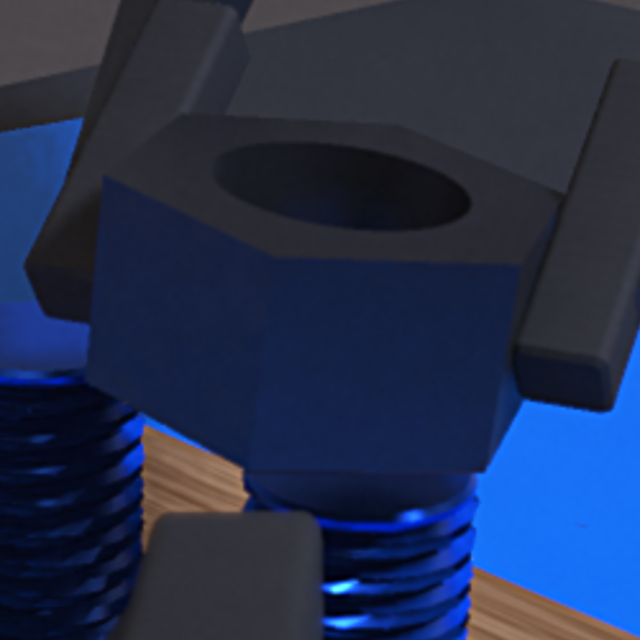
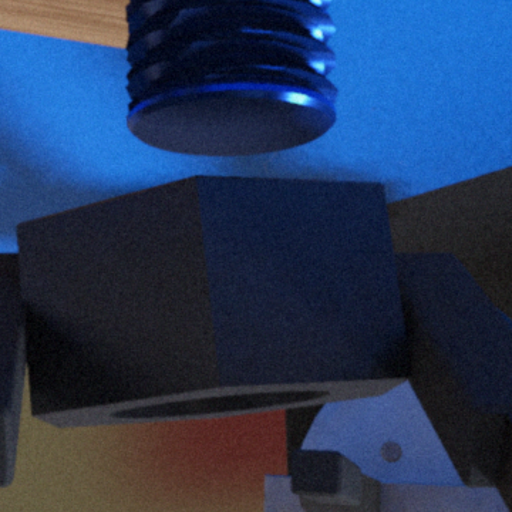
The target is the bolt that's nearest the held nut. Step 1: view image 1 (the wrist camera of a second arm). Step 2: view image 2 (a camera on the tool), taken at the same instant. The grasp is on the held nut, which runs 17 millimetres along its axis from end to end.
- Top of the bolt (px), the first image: [361, 468]
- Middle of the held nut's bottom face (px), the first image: [314, 387]
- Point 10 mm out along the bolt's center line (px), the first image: [366, 355]
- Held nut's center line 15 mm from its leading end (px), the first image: [338, 209]
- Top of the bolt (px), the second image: [231, 129]
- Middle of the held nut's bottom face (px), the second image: [198, 225]
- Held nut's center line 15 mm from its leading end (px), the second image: [216, 383]
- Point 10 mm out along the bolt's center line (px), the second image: [233, 235]
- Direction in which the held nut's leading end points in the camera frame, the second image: [-0.09, -0.98, 0.20]
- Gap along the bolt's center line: 8 mm
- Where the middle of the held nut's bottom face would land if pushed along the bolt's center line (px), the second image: [196, 142]
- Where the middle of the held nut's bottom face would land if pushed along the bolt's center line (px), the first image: [311, 481]

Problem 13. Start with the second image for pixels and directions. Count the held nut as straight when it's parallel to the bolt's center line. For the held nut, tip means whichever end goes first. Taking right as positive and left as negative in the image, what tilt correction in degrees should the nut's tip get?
5°

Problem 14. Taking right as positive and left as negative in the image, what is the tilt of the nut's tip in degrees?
-5°

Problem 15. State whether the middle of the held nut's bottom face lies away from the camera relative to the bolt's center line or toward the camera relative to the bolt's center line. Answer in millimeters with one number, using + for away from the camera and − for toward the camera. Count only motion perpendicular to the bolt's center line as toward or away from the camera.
4

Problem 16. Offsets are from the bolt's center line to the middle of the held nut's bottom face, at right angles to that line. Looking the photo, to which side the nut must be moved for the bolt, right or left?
Right

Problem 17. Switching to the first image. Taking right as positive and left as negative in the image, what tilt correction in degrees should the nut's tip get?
5°

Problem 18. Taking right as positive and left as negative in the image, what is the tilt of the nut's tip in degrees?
-5°
